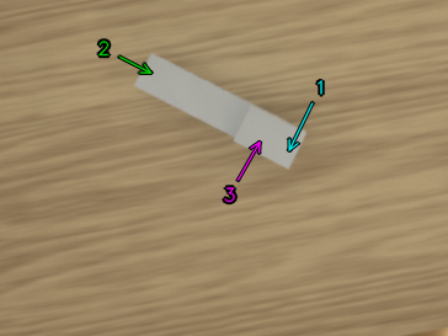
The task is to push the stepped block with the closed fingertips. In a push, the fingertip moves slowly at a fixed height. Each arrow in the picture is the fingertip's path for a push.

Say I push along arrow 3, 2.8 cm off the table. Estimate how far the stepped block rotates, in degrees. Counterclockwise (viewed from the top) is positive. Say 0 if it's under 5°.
23
